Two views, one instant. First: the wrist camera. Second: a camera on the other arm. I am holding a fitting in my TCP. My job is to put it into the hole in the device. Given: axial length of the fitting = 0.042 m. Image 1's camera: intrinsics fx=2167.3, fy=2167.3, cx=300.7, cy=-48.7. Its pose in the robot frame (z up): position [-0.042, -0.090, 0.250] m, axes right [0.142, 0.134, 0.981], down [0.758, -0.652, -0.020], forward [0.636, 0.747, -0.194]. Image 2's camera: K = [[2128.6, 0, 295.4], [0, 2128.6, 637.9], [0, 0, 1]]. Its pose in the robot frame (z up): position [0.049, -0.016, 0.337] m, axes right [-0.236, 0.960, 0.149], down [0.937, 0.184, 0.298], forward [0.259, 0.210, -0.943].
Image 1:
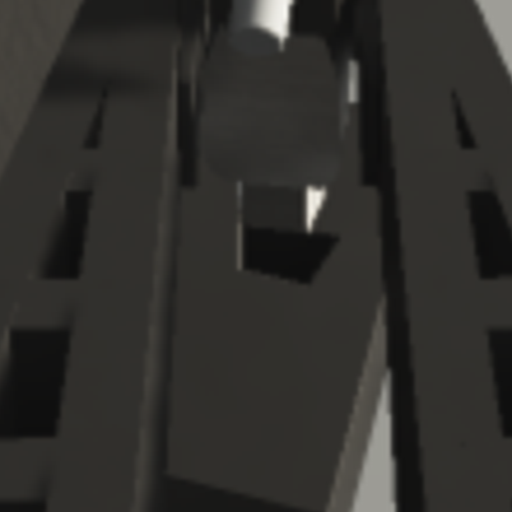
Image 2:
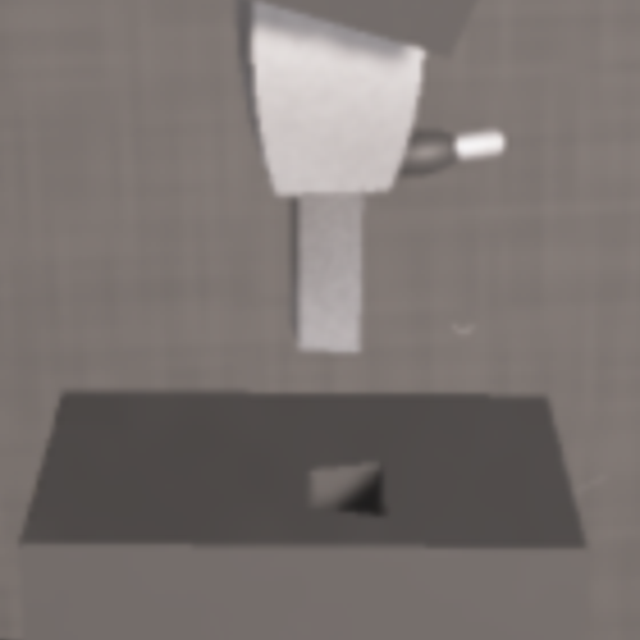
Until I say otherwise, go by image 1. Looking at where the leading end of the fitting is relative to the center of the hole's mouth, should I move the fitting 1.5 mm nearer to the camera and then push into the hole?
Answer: Not yet. That move goes the wrong way. Twist the fitting 8° clockwise, as seen from its back end. Shift the fitting 1.5 mm further from the camera. Then slide it straight in.
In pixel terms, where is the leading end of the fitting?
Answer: [278, 209]
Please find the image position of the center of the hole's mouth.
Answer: [281, 251]
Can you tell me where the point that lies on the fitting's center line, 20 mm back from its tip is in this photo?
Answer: [278, 54]
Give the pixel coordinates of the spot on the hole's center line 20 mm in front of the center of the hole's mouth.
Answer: [281, 111]
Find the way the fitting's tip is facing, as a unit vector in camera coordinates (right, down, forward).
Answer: [-0.01, 0.56, 0.83]
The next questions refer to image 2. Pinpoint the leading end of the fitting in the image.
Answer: [322, 335]
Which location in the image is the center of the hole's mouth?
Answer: [346, 488]
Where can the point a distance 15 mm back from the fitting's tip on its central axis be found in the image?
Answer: [326, 64]
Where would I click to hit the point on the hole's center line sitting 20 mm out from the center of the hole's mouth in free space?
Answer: [353, 147]
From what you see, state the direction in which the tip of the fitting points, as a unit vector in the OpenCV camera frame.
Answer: [-0.01, 0.88, 0.47]
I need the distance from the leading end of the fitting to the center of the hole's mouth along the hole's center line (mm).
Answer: 9.4 mm
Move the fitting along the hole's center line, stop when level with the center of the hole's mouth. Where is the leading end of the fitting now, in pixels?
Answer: [320, 489]
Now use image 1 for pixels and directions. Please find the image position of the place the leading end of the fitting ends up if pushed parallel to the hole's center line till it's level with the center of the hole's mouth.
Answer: [278, 270]
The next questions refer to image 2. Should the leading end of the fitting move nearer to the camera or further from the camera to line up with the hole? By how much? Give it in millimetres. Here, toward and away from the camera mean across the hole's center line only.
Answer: further, 0.2 mm
